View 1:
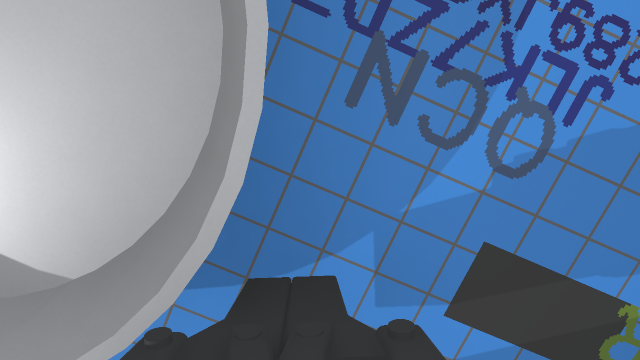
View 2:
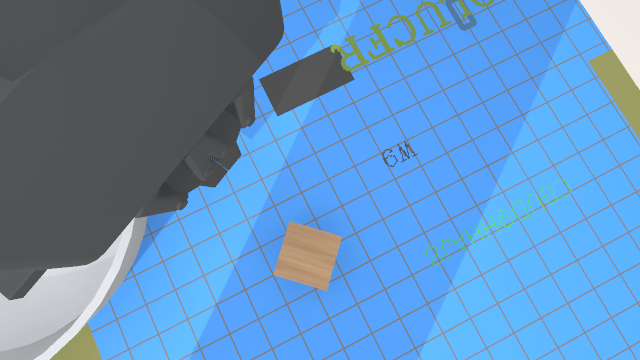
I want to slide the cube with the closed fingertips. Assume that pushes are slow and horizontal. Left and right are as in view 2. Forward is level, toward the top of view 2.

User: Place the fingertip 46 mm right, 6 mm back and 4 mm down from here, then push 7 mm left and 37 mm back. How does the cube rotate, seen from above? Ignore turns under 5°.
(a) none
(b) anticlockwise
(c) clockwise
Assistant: b
